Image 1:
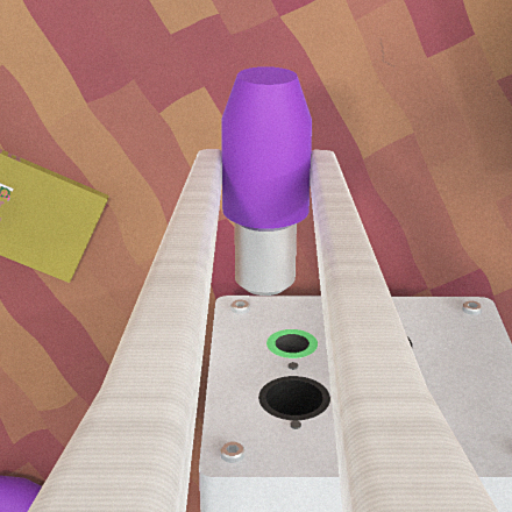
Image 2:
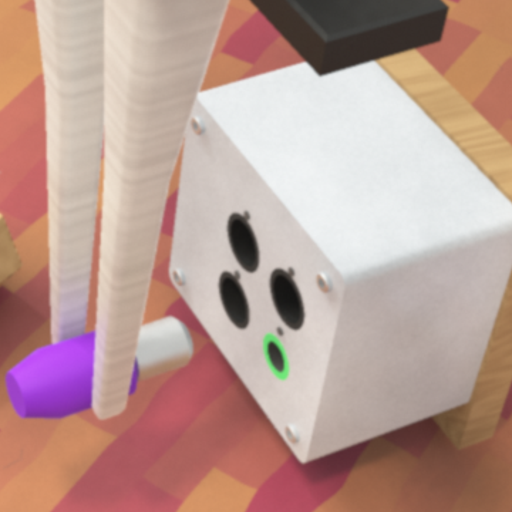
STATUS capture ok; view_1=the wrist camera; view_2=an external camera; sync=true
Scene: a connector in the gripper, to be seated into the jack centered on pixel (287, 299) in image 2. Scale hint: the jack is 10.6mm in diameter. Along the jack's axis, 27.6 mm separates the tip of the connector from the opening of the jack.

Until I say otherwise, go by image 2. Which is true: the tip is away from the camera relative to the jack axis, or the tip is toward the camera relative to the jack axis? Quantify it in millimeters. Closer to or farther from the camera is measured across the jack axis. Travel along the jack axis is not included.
toward, 8 mm
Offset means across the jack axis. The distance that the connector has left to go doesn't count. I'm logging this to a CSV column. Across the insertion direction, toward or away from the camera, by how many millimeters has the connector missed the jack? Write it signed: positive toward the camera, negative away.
8
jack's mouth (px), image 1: (294, 397)
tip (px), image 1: (265, 284)
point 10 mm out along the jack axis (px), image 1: (295, 352)
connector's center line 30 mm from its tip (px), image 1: (266, 114)
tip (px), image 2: (184, 338)
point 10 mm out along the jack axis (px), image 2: (244, 313)
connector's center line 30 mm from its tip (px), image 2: (45, 385)
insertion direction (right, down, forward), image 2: [0.92, -0.27, 0.29]
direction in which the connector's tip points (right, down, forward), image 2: [0.92, -0.27, 0.29]
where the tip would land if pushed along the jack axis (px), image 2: (305, 298)
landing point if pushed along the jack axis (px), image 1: (263, 417)
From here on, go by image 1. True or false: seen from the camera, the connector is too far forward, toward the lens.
True
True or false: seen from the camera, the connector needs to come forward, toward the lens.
False
